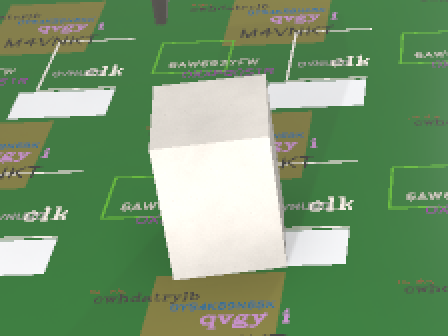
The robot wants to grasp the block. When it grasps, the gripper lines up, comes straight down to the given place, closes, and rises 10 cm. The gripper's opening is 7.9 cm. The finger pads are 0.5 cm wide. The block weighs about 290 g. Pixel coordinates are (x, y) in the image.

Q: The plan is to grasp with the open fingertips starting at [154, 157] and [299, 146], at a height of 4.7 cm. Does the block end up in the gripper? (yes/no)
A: yes
